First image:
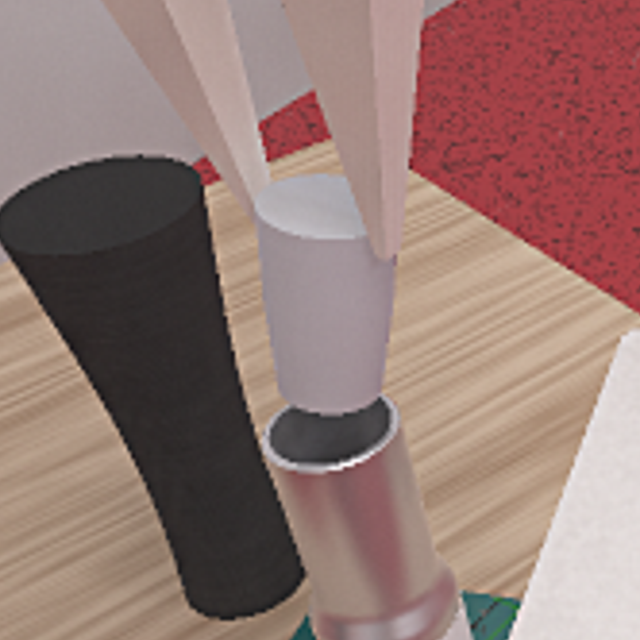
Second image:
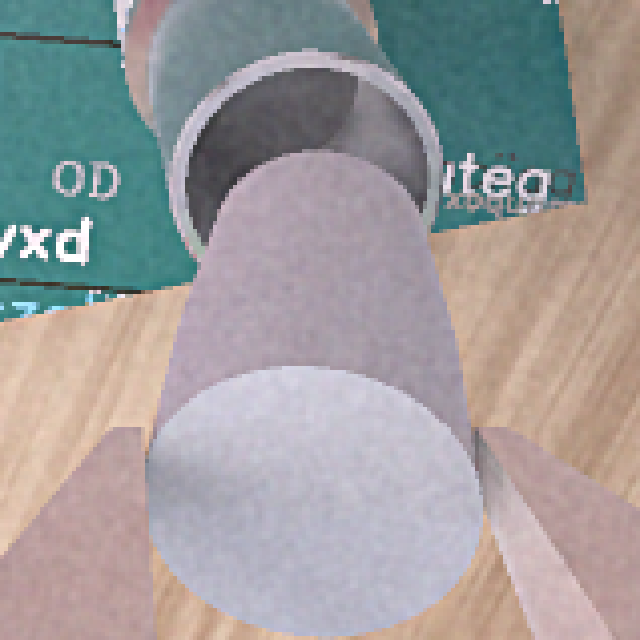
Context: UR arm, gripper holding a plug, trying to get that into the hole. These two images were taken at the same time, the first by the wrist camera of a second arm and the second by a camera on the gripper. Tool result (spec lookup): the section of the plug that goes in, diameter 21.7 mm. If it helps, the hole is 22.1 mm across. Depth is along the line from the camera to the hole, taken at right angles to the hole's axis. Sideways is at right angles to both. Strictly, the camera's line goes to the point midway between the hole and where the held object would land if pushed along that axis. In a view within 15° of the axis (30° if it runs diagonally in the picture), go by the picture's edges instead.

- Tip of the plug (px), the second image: (318, 243)
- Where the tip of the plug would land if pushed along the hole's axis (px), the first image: (340, 417)
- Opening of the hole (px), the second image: (306, 184)
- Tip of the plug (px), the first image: (330, 385)
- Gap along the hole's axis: 7.4 mm
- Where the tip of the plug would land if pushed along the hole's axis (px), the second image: (306, 213)
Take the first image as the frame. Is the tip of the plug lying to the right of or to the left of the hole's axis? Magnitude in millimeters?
2.1 mm right
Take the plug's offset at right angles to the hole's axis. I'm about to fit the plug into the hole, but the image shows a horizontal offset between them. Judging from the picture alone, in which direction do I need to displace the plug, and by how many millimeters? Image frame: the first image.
Left, 2.1 mm.
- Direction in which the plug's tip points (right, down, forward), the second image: [0.19, -0.43, 0.88]
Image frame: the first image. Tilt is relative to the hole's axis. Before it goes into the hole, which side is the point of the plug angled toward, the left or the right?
It's angled toward the left.
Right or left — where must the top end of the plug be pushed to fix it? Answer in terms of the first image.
It must be pushed to the left.
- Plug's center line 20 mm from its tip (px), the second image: (313, 373)
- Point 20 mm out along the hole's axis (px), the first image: (302, 336)
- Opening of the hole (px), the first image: (330, 426)
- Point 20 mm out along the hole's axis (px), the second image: (342, 267)
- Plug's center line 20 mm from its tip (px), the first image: (329, 289)
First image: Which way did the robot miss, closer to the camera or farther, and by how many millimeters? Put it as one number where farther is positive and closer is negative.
+1.9 mm
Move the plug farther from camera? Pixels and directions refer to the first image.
No
